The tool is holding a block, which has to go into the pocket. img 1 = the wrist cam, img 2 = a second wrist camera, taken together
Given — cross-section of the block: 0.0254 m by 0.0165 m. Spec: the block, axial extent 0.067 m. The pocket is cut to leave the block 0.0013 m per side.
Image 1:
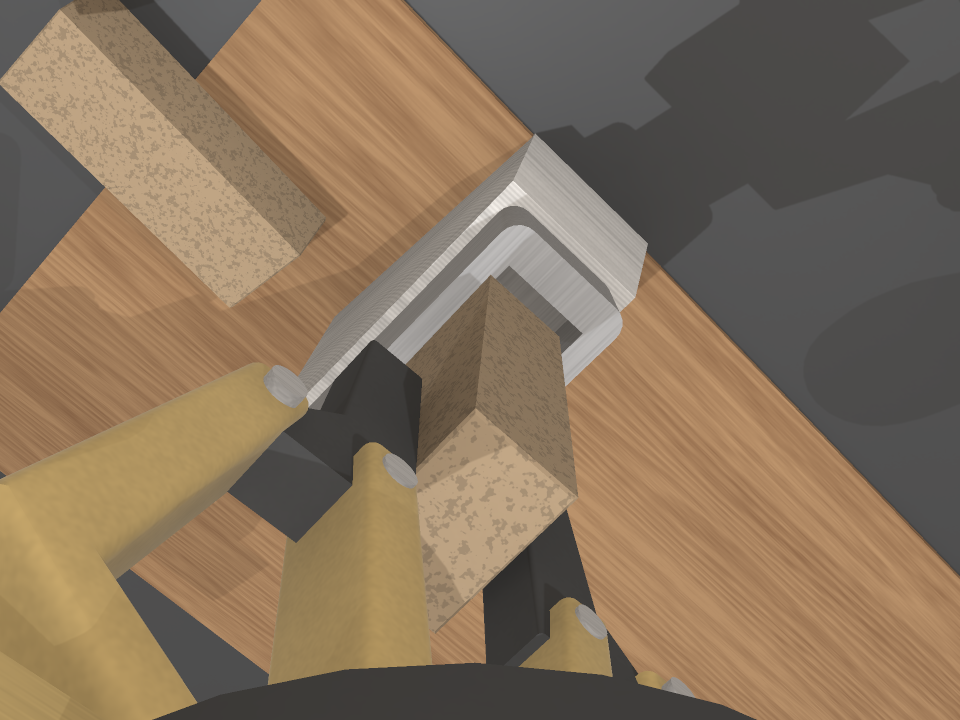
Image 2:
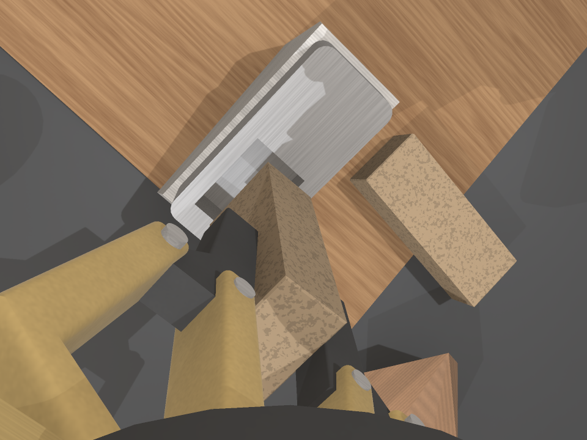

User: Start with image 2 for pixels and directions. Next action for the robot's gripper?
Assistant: Tilt the block's back end 4° left and 3° to the near side, pivoting on its tip. Shift the block 3.6 mm left and 2.2 mm to the near side. Then slide it straight in.
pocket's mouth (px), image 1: (493, 352)
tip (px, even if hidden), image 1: (476, 355)
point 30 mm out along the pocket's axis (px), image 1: (500, 417)
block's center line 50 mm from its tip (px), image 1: (461, 468)
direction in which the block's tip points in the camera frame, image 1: [0.04, -0.31, 0.95]
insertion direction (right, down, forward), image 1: [-0.02, -0.36, 0.93]
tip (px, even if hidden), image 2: (259, 210)
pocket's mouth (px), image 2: (249, 192)
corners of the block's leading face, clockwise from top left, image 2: (268, 163), (308, 196), (252, 254), (211, 223)
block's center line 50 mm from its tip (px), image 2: (268, 298)
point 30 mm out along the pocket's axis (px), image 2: (245, 229)
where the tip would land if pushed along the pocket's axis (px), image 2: (260, 200)
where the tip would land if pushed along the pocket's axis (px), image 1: (475, 339)
